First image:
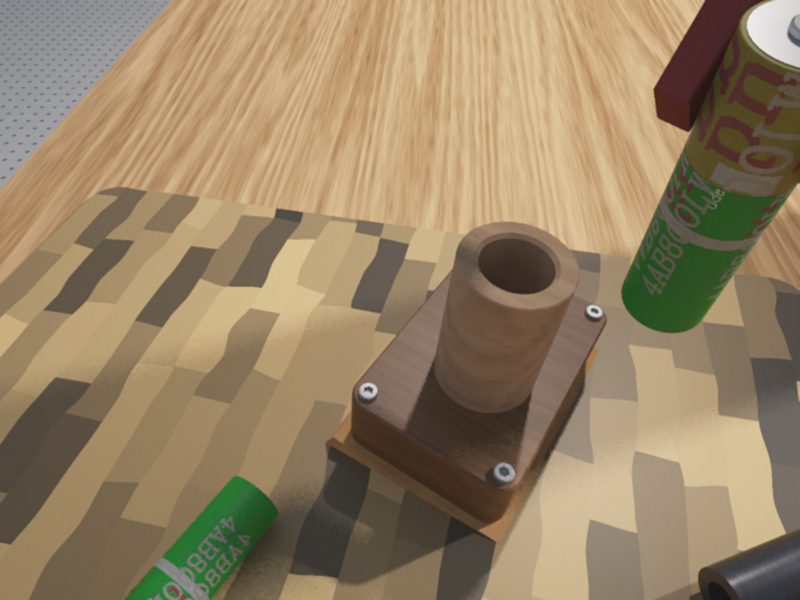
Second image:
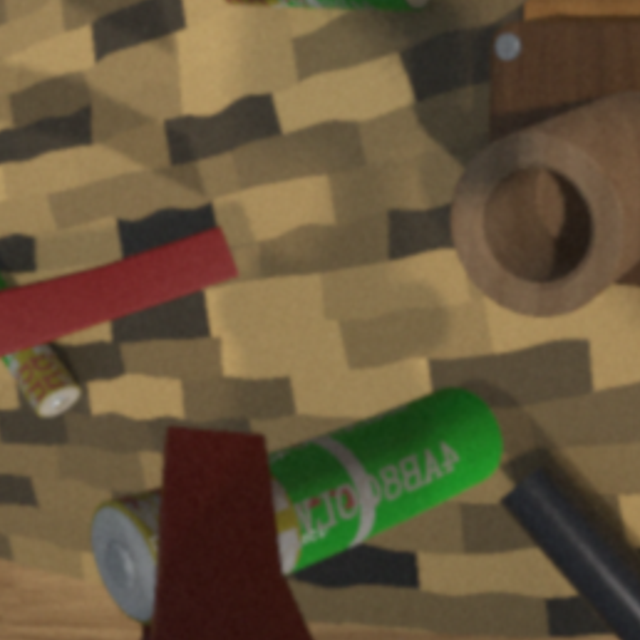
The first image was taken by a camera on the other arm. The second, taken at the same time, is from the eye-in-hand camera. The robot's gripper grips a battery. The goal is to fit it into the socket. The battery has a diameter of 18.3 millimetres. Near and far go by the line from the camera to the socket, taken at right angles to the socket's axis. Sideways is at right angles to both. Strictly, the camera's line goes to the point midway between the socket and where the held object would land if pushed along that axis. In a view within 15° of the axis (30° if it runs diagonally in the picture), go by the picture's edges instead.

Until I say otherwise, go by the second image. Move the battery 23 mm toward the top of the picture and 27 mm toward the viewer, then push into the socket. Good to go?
Not yet. Tilt the battery's back end 9° toward the bottom of the picture and 7° toward the viewer, pivoting on its tip. Then make that move, and slide it straight in.
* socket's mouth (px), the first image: [517, 262]
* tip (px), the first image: [662, 298]
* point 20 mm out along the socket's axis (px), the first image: [536, 203]
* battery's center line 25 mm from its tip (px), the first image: [703, 226]
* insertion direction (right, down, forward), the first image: [-0.07, 0.65, 0.75]
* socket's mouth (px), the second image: [532, 227]
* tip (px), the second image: [461, 435]
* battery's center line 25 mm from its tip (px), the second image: [352, 483]
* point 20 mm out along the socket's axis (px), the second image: [476, 259]
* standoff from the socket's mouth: 13 mm
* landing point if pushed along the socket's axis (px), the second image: [498, 406]
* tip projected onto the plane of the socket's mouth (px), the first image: [640, 335]
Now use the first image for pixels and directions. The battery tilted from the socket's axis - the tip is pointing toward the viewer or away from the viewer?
away
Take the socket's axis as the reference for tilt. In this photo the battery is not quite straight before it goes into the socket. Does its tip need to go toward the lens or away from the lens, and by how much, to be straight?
Toward the lens, 10°
